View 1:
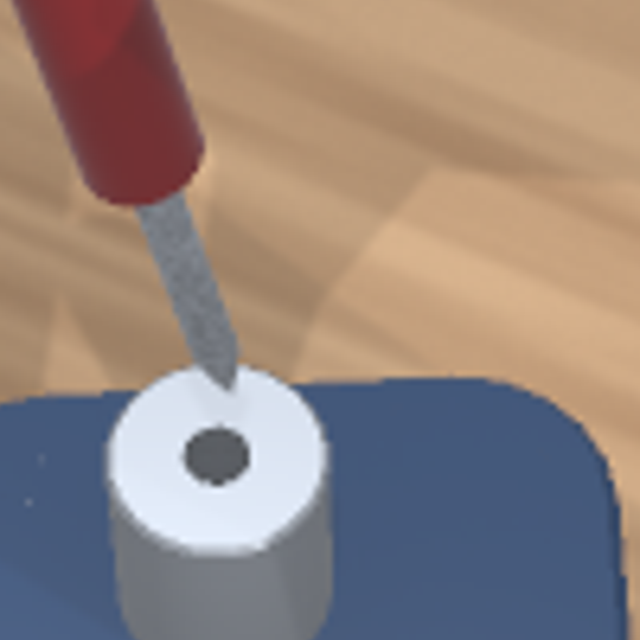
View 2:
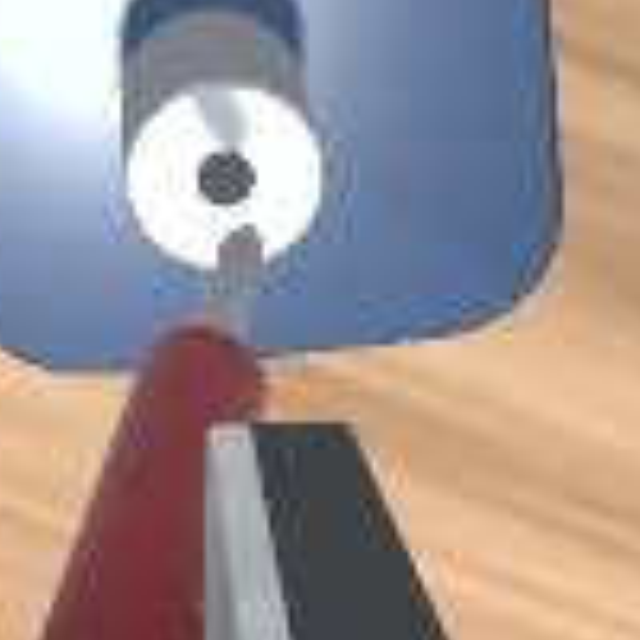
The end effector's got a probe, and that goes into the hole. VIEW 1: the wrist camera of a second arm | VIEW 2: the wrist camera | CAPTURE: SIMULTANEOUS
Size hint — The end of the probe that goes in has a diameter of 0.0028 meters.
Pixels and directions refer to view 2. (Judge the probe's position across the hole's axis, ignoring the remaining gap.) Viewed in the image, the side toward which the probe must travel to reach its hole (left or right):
Left
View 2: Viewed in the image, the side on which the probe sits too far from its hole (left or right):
Right
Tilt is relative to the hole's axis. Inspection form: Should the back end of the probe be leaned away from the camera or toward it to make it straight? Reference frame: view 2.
The back end should be leaned 3° away from the camera.
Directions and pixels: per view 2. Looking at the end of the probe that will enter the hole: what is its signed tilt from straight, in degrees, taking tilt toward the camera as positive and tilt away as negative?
-3°
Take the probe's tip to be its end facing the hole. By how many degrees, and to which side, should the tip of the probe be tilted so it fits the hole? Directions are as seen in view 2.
10° to the left
